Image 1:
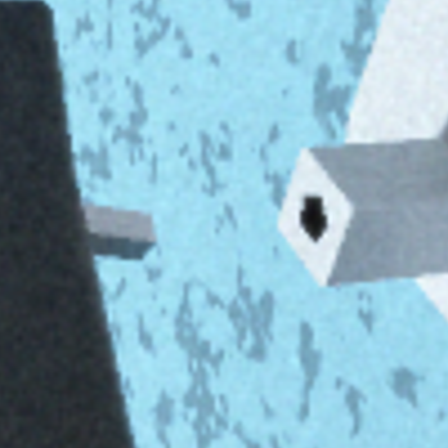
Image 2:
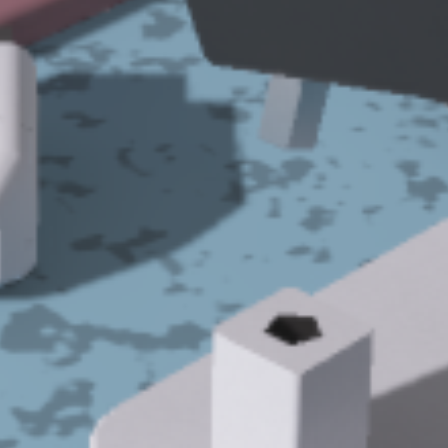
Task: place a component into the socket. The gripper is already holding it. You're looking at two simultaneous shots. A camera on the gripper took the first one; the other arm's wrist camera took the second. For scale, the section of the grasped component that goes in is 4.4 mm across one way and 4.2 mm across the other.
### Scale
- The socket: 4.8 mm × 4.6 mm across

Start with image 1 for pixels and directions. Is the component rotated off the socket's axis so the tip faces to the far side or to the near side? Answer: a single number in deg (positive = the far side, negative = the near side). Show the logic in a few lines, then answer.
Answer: If it were straight, the component would be seen about 64° from end-on
It's seen about 53° from end-on
Its rear end leans 64 - 53 = 11° to the near side, so its tip points to the far side
Answer: 11
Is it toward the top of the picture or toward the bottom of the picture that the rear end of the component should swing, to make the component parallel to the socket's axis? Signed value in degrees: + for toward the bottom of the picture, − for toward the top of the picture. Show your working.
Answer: Tip at [142, 235]
10 mm back along its center line: [48, 222]
If it were straight, that would be at [37, 244]
The difference has a component of 21.7 px toward the top of the picture
At about 11.76 px/mm, that's 21.7 / 11.76 = 1.8 mm
Its rear end leans asin(1.8 / 10) = 10° that way, so its tip points toward the bottom of the picture
Answer: 10
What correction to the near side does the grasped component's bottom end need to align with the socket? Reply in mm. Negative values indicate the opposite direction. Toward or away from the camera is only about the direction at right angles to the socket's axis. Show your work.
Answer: Image 1: tip at [142, 235], socket at [313, 217]
Image 2: tip at [285, 142], socket at [293, 329]
Let g be the gap along the axis, d the offset away from image 1's camera, and s the offset downward in image 1
s ≈ 0.3 mm
In image 1 it looks 14.8 mm out along the axis: 0.85 g + 0.52 d = 14.8
In image 2 it looks -1.1 mm across the axis (right is positive): -1.0 d + 0.02 s = -1.1
Solving: g = 16.7 mm, d = 1.1 mm
Answer: 1.1
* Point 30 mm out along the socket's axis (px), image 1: [6, 244]
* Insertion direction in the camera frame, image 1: [0.94, -0.05, 0.33]
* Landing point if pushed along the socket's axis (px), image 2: [279, 330]
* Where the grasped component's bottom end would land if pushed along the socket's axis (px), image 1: [306, 220]
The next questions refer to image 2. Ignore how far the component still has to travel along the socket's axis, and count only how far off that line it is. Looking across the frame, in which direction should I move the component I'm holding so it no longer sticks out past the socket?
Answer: To the right.
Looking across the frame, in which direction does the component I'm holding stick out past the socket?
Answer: To the left.
